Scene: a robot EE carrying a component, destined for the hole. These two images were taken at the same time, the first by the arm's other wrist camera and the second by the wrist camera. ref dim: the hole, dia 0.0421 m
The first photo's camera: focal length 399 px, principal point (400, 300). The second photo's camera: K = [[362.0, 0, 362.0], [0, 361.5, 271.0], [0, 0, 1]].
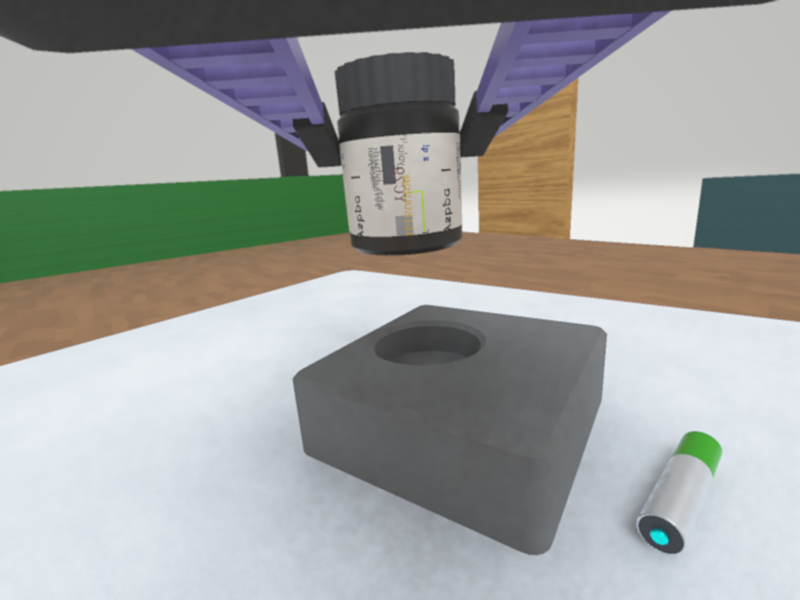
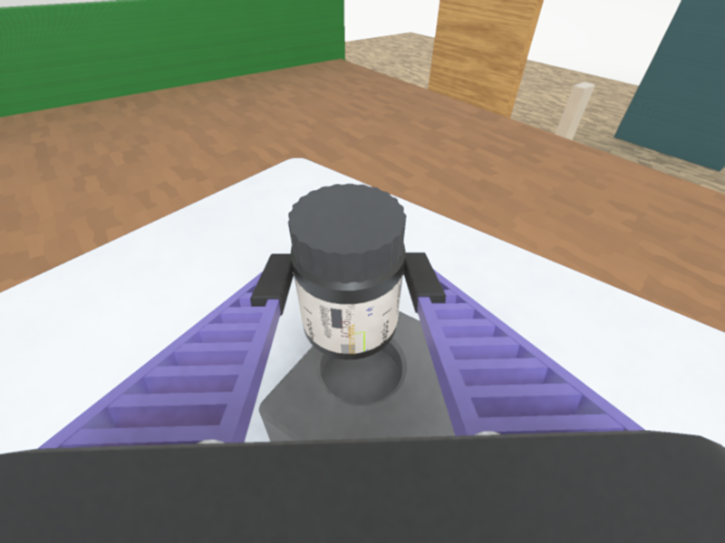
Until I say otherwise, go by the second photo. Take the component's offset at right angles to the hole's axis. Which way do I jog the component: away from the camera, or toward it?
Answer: away
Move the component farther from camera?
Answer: Yes
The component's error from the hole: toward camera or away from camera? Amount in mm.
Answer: Toward camera, 4.9 mm.
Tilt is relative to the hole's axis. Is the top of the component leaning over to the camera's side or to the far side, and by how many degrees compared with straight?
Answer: To the camera's side, 2 degrees.
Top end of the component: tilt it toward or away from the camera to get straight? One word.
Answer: away
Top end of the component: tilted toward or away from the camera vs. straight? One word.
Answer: toward
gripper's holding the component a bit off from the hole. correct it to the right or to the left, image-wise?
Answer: to the right
